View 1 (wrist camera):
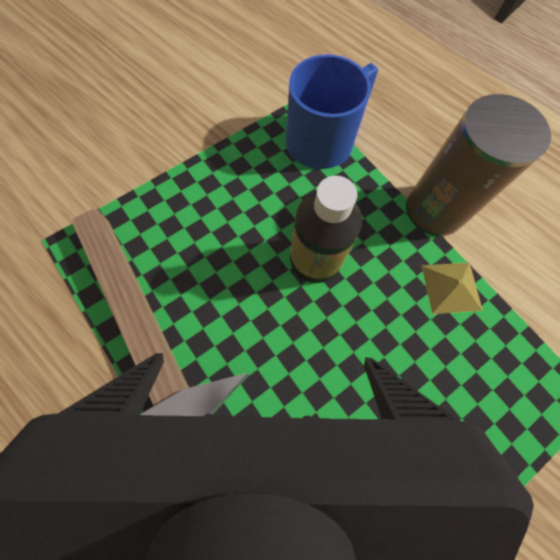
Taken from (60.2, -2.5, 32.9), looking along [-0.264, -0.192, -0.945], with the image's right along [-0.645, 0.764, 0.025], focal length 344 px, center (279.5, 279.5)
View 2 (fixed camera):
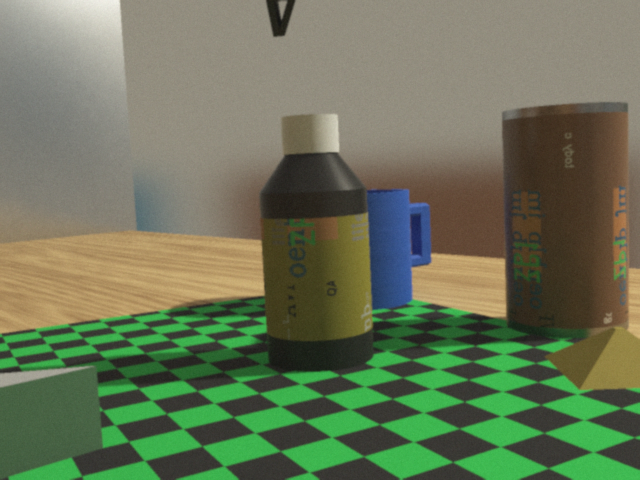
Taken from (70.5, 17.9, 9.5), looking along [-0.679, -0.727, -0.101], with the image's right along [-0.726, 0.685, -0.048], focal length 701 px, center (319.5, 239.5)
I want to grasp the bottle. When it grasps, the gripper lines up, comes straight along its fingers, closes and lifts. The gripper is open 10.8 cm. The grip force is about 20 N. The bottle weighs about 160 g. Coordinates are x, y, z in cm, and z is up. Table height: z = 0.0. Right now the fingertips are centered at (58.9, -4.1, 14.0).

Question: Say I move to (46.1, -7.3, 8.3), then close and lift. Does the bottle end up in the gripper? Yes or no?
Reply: Yes

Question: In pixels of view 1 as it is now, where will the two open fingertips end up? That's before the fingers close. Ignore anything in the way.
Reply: (272, 216) and (405, 220)
